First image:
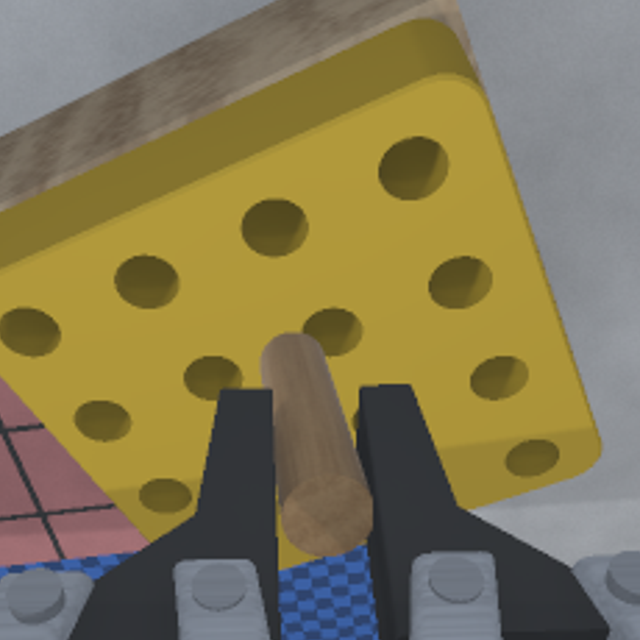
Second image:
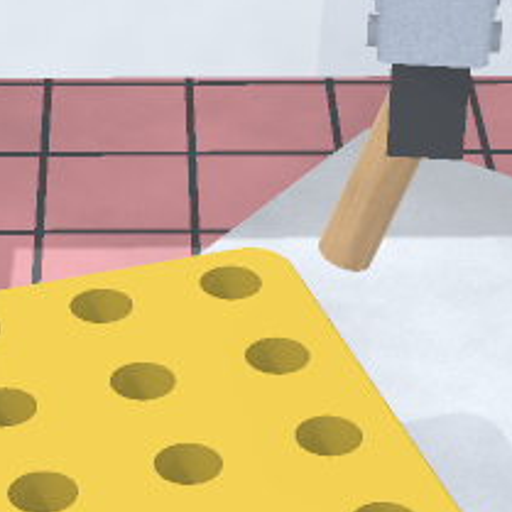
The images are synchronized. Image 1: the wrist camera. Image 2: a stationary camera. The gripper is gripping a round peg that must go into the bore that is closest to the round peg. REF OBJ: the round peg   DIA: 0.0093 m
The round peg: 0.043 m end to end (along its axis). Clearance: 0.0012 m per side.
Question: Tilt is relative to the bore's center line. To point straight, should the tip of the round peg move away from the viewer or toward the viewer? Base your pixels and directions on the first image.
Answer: toward

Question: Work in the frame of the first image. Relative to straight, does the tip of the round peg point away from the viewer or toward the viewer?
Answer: away

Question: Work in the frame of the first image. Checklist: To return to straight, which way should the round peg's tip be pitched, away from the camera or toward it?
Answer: The tip should be pitched 19° toward the camera.

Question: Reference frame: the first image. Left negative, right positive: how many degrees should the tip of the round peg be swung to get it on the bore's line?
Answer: 3°

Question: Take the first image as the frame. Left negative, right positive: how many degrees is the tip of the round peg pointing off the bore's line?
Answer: -3°

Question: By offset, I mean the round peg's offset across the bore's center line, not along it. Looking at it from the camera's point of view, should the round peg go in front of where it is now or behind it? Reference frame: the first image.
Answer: behind

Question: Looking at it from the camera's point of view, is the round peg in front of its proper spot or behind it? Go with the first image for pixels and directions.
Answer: front

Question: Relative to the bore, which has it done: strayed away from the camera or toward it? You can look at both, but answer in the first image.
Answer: toward

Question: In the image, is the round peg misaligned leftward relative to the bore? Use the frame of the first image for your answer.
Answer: No
